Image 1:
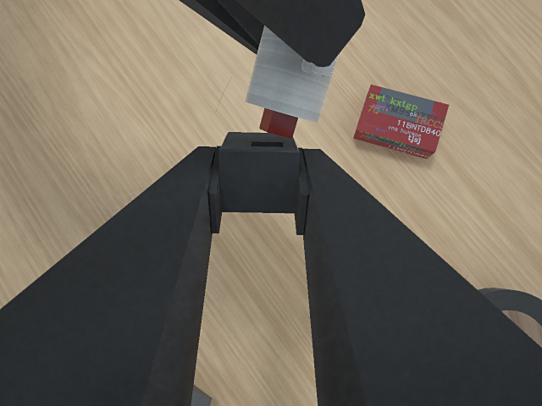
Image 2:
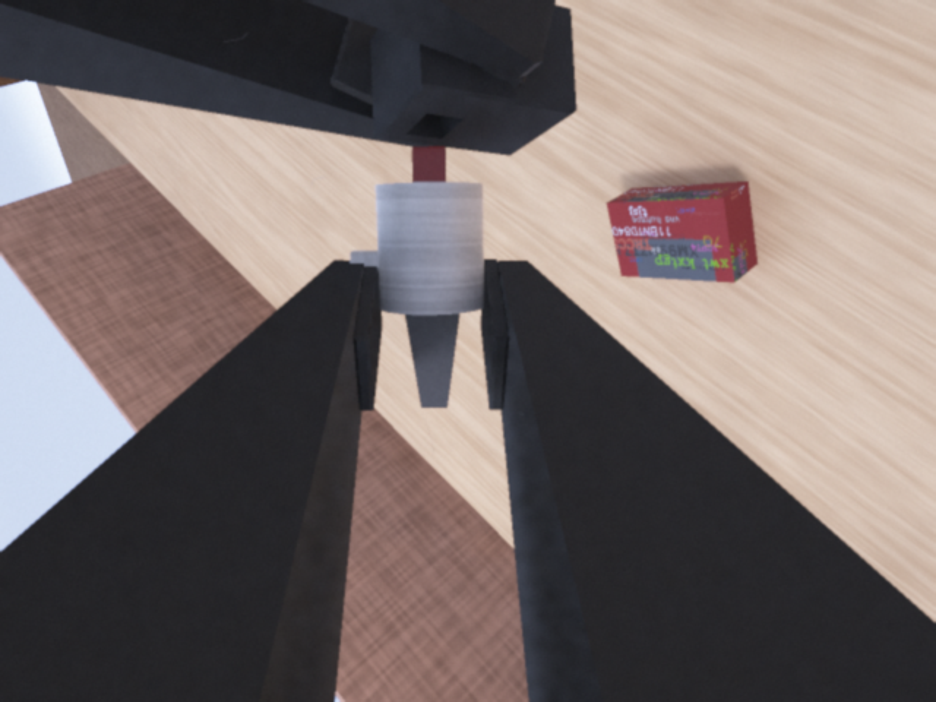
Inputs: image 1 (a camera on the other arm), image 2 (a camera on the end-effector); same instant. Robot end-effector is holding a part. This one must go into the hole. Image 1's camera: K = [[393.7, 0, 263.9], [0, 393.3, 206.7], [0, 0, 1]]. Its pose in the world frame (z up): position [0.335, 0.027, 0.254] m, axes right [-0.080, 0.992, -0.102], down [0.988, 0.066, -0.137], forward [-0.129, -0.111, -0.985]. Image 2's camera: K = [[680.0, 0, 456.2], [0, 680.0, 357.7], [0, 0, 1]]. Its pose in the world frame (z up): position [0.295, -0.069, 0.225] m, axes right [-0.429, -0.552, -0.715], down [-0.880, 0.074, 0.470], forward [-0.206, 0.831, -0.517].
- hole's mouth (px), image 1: (267, 144)
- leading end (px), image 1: (275, 133)
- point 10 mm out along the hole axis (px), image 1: (268, 103)
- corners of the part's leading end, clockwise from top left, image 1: (258, 128), (283, 134), (292, 138), (267, 132)
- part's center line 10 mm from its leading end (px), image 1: (286, 93)
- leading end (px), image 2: (428, 148)
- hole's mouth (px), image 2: (434, 126)
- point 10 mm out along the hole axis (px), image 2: (437, 191)
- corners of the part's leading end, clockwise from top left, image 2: (411, 146), (445, 146), (444, 150), (412, 151)
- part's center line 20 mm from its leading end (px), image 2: (431, 279)
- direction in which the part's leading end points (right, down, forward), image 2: [-0.01, -0.98, -0.20]
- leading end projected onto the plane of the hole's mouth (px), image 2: (427, 131)
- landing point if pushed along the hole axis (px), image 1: (275, 144)
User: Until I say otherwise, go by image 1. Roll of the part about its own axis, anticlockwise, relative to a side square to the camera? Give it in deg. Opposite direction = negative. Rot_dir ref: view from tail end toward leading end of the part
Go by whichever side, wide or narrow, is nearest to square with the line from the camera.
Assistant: +27.7
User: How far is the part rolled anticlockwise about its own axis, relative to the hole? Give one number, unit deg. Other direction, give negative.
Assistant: +23.8
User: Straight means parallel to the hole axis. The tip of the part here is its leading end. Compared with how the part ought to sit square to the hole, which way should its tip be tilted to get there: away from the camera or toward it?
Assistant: Away from the camera
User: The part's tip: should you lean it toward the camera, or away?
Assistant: away
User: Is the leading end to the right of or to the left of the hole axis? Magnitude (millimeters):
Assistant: right, 2.0 mm
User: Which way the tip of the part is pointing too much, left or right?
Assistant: It points too much to the left.
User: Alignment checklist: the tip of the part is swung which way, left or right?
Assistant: left
